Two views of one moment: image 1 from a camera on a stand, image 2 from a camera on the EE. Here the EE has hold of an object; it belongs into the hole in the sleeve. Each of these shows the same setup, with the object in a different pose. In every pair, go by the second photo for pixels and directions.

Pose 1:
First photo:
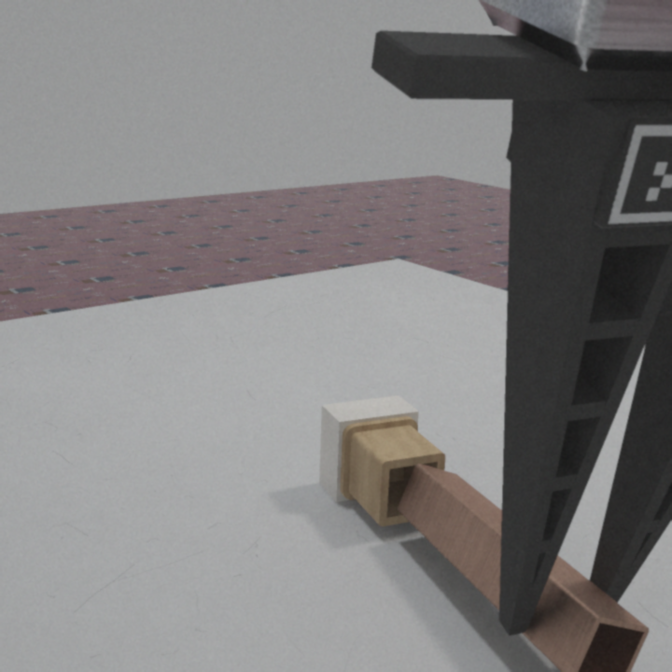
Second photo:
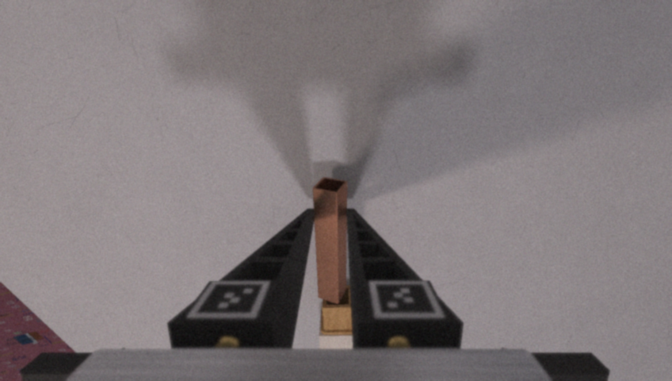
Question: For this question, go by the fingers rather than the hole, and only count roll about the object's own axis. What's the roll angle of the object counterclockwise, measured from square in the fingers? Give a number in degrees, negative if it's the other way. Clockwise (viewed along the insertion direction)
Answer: -22
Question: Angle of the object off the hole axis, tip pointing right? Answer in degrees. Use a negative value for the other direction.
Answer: -1
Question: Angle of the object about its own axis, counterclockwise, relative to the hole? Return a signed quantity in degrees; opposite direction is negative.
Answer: -22
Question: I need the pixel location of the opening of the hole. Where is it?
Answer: (337, 296)
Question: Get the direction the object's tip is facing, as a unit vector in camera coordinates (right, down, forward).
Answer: [0.00, 0.86, 0.51]

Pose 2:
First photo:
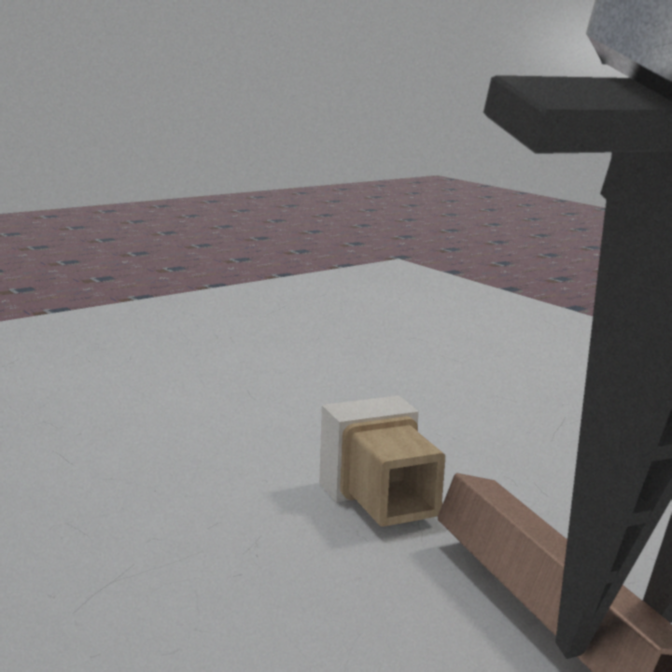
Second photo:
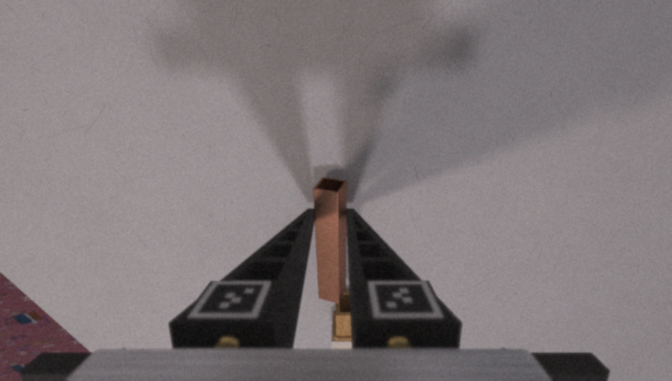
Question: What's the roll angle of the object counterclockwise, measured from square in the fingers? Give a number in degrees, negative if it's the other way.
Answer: -19
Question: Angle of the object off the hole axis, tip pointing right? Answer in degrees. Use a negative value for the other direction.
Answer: 0
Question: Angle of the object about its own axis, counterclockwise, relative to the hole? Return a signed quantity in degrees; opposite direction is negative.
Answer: -19
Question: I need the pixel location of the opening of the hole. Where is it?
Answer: (350, 303)
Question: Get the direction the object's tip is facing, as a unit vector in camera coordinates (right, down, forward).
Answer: [0.00, 0.86, 0.51]
